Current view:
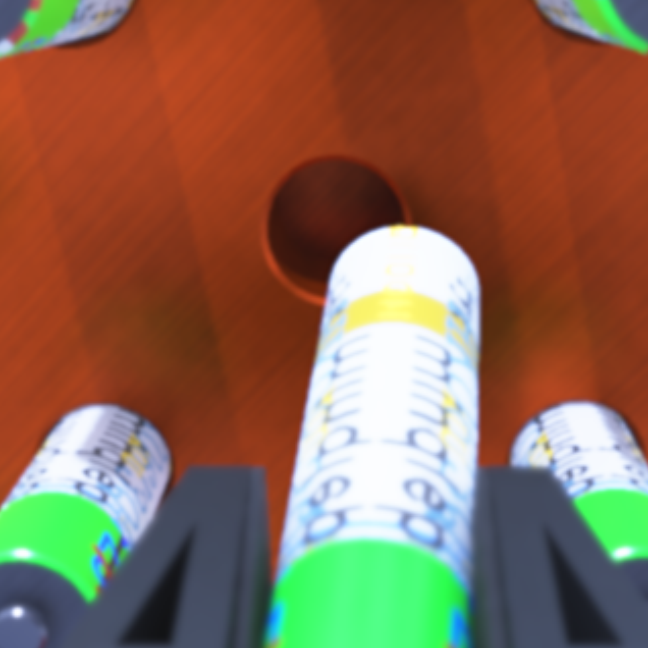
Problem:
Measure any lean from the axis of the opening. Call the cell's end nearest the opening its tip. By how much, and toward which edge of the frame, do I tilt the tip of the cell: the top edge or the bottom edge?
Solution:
17° toward the bottom edge

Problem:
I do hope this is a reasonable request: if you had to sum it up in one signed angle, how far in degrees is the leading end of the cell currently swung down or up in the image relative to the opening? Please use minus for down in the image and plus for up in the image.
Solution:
+17°

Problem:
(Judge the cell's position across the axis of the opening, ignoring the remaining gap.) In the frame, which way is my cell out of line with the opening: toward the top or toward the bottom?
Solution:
bottom

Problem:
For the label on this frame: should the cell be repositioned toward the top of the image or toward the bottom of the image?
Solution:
Top

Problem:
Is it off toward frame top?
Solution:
No

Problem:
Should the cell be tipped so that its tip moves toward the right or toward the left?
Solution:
Its tip should move toward the left.

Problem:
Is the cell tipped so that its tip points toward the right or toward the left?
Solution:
Its tip points toward the right.

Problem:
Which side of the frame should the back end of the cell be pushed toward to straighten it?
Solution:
Right

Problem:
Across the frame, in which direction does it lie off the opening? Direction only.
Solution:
right

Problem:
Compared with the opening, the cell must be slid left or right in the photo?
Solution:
Left
